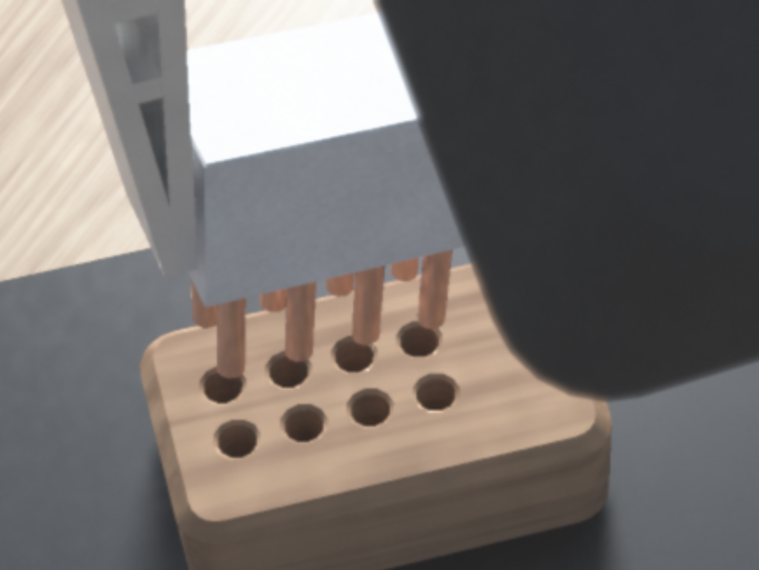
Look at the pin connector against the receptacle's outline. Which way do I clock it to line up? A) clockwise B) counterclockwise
A
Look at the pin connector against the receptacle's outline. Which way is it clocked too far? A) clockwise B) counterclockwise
B
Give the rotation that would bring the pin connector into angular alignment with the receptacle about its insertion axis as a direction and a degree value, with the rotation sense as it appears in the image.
clockwise 8 deg
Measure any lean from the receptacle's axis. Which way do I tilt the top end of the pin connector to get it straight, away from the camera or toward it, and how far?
Toward the camera, 7 degrees
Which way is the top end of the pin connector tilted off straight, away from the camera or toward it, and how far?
Away from the camera, 7 degrees
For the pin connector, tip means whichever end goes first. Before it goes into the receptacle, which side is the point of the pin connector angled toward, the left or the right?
It's angled toward the left.
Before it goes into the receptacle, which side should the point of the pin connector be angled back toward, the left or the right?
It should be angled back toward the right.
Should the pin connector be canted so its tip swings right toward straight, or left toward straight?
Right
